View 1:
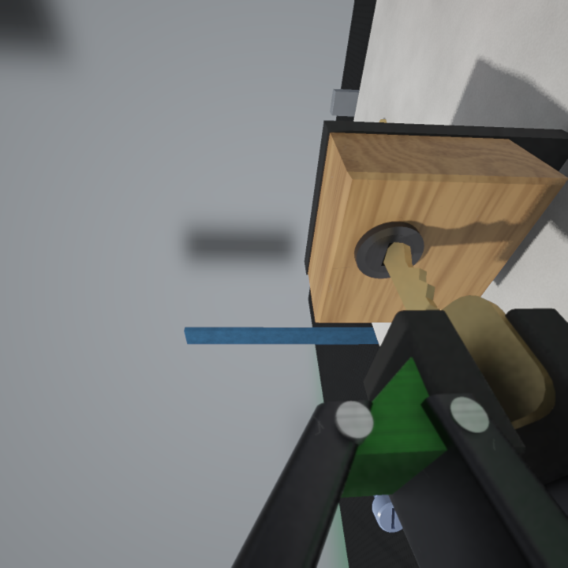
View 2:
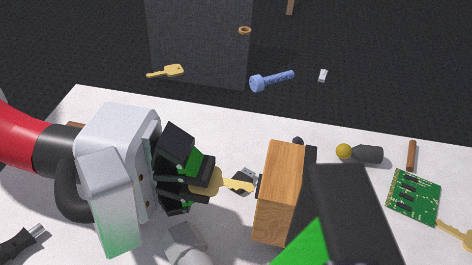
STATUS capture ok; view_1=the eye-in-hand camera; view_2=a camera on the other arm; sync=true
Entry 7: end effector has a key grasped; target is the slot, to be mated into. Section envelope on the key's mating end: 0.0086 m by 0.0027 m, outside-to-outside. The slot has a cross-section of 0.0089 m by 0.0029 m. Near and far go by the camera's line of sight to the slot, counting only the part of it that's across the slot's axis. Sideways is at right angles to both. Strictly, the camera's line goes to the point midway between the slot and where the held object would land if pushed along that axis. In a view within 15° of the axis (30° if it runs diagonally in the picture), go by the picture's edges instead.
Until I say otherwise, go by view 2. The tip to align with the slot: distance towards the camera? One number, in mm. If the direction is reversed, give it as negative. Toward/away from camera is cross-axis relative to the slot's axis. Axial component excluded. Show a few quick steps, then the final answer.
View 2: tip at [254, 189], slot at [257, 185]
View 1: tip at [394, 247], slot at [389, 254]
Let g be the gap along the axis, d the offset away from view 2's camera, and s the offset downward in view 2
s ≈ 3.1 mm
In view 2 it looks 1.7 mm out along the axis: 1.0 g - 0.02 d = 1.7
In view 1 it looks -1.5 mm out along the axis: 0.7 g + 0.68 d - 0.23 s = -1.5
Solving: g = 1.6 mm, d = -2.8 mm
Answer: -2.8
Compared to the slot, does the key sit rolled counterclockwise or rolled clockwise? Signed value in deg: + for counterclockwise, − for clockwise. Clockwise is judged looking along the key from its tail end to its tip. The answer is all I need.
-27
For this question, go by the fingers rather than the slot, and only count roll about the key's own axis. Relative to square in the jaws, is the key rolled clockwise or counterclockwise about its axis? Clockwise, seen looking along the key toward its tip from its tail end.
clockwise
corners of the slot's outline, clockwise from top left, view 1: [389, 242], [398, 243], [389, 265], [380, 265]
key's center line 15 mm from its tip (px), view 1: [413, 283]
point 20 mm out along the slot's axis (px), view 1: [412, 304]
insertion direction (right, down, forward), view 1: [-0.03, -0.70, 0.71]
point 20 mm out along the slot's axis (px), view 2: [232, 180]
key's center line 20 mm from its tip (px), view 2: [229, 184]
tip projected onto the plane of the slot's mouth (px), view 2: [256, 189]
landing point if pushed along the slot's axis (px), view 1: [392, 243]
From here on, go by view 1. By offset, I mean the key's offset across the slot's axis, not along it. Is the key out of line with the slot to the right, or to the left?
right
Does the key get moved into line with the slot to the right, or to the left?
left
